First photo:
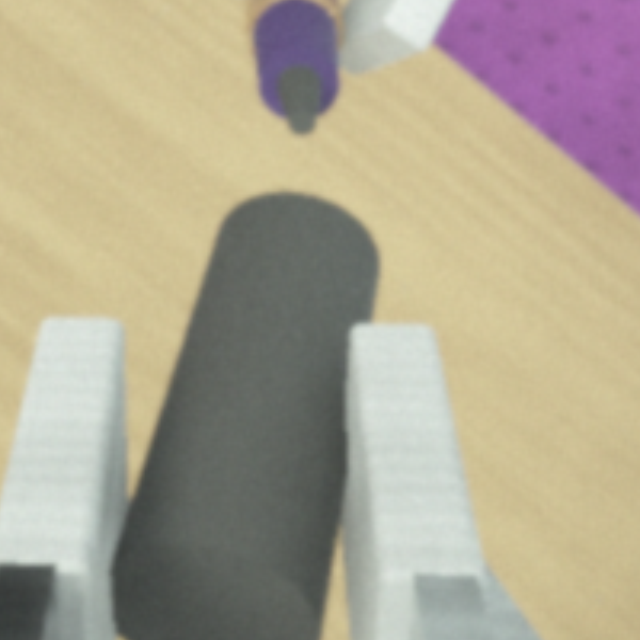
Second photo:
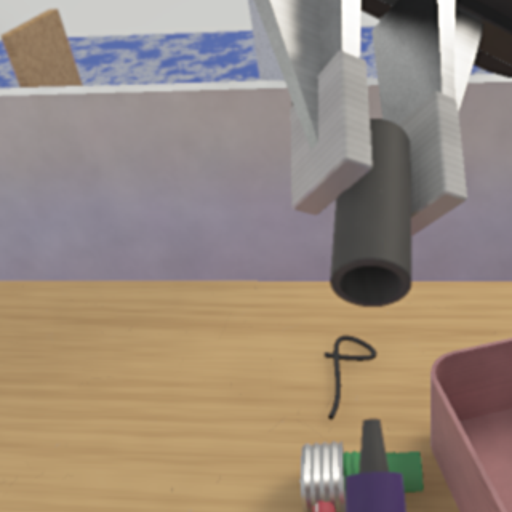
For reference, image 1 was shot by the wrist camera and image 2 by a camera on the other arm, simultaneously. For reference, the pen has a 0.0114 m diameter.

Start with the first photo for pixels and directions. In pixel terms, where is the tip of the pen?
[302, 123]
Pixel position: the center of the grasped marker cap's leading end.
[297, 254]
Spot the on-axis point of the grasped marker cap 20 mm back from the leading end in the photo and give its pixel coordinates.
[260, 411]
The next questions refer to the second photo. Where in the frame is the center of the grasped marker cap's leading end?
[370, 284]
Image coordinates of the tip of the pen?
[371, 420]
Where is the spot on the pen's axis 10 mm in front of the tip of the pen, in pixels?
[369, 368]
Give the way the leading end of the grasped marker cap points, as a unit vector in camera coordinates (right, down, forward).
[-0.03, 0.85, -0.53]
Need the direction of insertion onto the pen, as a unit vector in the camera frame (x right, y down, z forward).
[0.05, 0.95, -0.31]
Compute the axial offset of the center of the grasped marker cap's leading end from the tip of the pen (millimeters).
27.6
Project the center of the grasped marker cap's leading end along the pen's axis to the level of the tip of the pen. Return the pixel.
[377, 421]
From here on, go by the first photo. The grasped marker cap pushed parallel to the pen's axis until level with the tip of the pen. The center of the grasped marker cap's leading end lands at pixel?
[289, 124]
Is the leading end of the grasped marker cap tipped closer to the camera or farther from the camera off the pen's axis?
Closer
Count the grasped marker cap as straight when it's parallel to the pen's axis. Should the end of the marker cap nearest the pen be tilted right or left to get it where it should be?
left
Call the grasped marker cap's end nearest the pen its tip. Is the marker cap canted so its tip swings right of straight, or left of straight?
Right
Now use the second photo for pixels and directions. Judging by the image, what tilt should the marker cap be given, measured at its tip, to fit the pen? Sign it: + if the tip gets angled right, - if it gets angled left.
4°
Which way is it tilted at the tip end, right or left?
left
